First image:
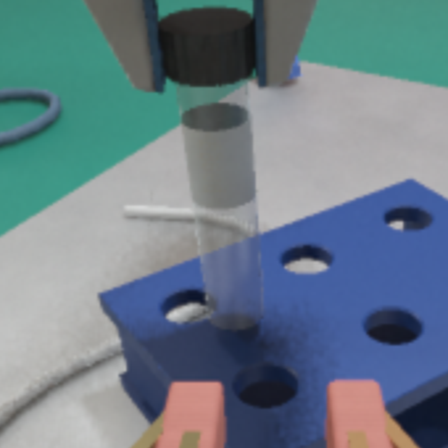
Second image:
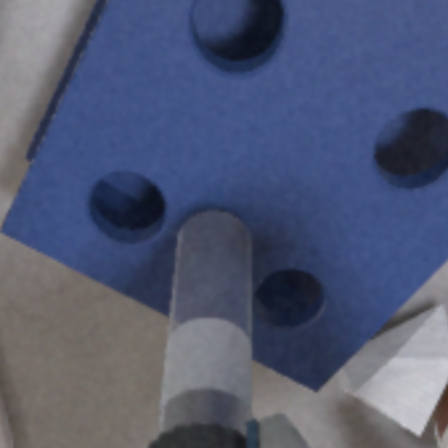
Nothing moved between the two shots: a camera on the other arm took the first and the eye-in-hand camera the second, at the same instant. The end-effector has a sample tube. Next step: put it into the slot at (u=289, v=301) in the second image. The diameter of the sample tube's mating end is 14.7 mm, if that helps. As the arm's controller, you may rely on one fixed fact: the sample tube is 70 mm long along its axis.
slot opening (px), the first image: (266, 383)
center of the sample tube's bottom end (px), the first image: (236, 315)
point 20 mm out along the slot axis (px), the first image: (262, 317)
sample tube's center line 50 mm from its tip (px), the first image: (216, 123)
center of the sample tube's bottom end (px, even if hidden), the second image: (214, 241)
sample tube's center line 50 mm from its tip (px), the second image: (206, 416)
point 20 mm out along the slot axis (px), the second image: (294, 361)
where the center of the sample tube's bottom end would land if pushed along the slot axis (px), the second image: (214, 231)
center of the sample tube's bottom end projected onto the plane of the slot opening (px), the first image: (237, 327)

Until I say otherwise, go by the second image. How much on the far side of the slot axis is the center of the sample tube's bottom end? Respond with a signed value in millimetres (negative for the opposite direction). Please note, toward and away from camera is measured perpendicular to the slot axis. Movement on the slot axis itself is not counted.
-18.2

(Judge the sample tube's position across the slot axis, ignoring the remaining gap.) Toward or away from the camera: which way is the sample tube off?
Toward the camera

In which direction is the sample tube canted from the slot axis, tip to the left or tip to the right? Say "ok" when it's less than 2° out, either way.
ok

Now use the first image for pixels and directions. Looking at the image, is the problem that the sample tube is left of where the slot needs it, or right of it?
It's left of it.

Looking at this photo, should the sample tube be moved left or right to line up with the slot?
It should be moved right.
